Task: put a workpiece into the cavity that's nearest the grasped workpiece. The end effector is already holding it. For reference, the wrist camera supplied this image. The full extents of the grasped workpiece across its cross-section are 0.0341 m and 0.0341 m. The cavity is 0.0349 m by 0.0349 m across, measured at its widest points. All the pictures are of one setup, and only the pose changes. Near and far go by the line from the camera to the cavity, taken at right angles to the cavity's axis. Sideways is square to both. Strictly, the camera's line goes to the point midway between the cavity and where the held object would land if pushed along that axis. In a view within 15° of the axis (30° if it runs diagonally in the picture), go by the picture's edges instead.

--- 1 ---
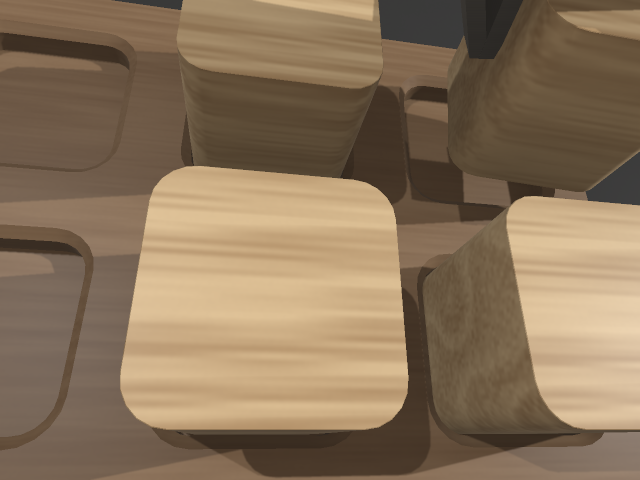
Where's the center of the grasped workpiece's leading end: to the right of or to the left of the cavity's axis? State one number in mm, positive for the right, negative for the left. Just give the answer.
5.2
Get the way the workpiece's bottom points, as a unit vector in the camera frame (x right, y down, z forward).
[-0.11, 0.40, 0.91]
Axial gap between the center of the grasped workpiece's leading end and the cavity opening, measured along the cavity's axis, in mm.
11.4 mm

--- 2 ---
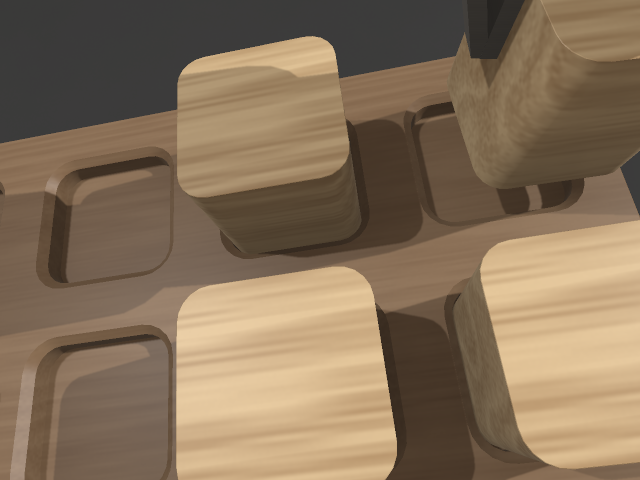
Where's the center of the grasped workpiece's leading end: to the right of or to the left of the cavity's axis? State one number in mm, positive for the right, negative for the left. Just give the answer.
6.2
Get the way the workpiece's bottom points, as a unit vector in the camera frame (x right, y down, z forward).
[0.00, 0.37, 0.93]
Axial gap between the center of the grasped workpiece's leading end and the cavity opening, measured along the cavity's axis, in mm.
10.0 mm

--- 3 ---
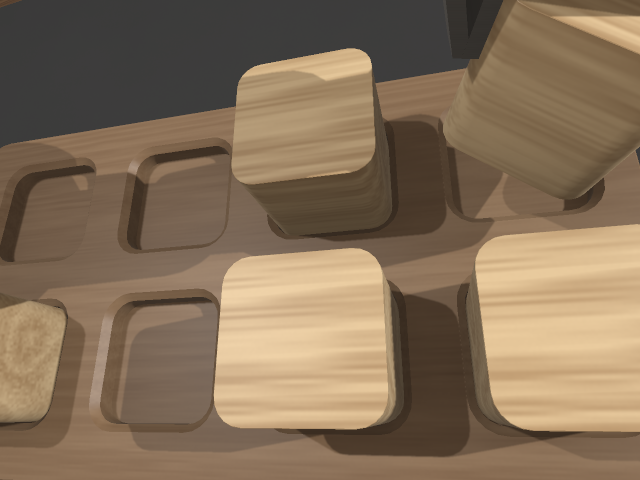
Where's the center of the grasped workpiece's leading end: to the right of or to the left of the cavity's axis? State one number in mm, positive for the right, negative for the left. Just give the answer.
1.6
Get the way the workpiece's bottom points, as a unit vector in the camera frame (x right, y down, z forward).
[0.00, 0.37, 0.93]
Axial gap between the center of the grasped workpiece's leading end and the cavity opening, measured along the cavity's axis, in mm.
19.1 mm

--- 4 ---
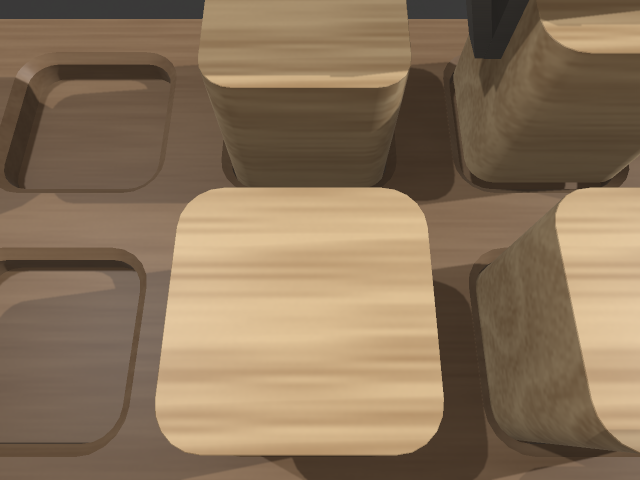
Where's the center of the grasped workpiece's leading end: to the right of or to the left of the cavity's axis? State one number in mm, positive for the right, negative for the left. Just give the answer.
0.0
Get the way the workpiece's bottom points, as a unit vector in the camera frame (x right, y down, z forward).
[0.00, 0.37, 0.93]
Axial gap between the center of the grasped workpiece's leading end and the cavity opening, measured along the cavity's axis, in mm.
0.2 mm

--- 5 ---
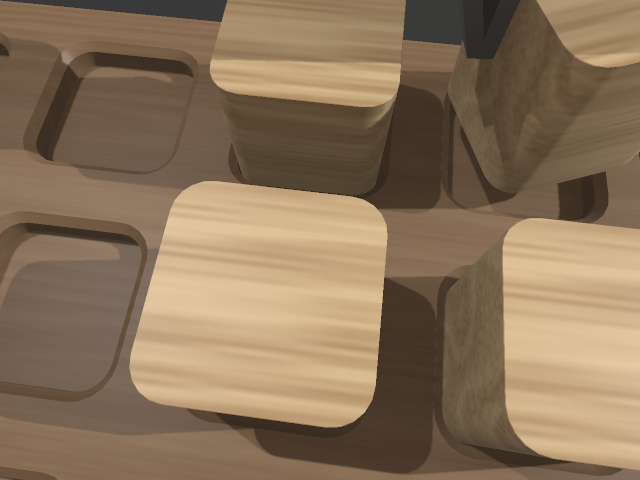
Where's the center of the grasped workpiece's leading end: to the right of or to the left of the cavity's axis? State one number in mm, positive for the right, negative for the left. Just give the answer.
-1.5
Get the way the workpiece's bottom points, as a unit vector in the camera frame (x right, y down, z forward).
[0.04, 0.37, 0.93]
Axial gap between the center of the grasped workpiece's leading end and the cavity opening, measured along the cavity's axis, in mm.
7.8 mm

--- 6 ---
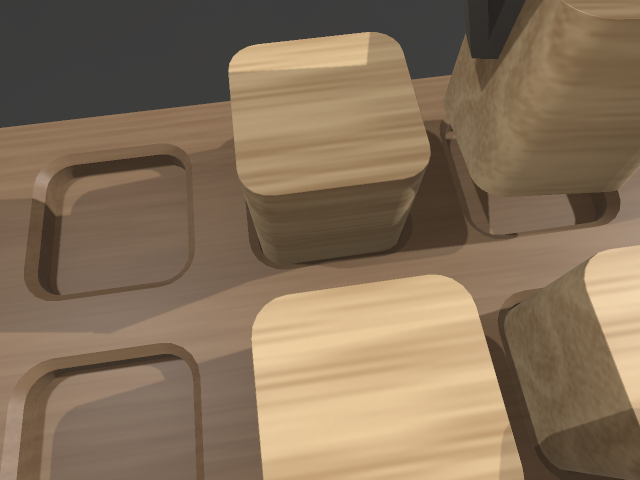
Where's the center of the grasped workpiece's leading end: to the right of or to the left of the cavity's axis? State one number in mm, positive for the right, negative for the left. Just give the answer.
-3.2
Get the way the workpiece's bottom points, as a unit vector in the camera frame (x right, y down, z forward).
[-0.05, 0.56, 0.83]
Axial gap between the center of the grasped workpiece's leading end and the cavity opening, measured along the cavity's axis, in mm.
12.1 mm
